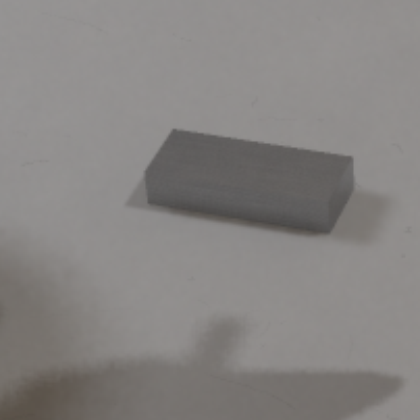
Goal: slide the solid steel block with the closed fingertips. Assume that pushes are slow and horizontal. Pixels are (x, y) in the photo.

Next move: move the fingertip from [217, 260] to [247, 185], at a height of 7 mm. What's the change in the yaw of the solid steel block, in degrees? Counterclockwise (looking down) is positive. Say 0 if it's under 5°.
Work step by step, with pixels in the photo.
In the photo, it goes mostly up.
The center of mass is at [249, 180].
The push's line passes through the center of mass.
Pushing up, through the center of mass, slides it with almost no turn.
Answer: 0
